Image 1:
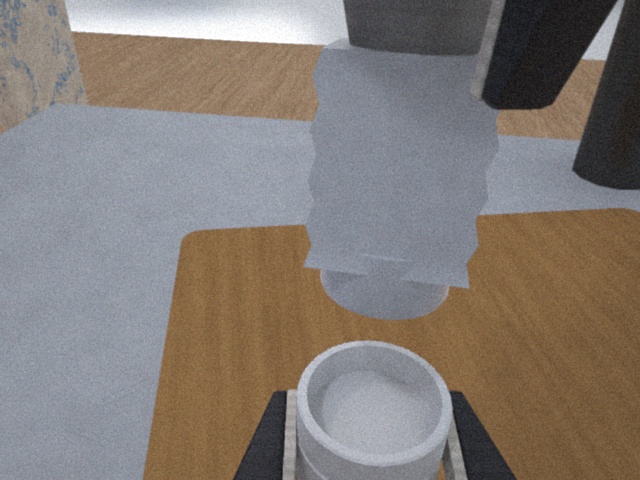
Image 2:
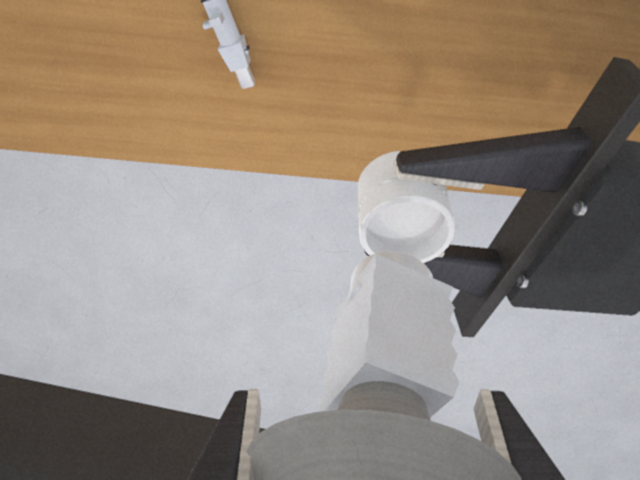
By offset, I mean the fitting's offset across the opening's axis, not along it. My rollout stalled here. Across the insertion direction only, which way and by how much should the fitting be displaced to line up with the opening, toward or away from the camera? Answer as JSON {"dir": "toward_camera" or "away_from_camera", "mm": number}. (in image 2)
{"dir": "away_from_camera", "mm": 2.9}

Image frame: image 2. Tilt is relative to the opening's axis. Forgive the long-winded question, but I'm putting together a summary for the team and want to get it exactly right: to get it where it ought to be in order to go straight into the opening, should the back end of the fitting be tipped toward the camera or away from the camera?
Away

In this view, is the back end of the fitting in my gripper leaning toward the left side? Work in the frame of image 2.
Yes

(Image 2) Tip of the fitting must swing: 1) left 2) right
1

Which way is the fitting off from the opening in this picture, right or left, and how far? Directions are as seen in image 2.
Left, 5.4 mm

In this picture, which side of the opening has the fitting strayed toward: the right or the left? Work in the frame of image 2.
It has strayed toward the left.

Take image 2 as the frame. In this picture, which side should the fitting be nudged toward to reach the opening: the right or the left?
It should be nudged toward the right.
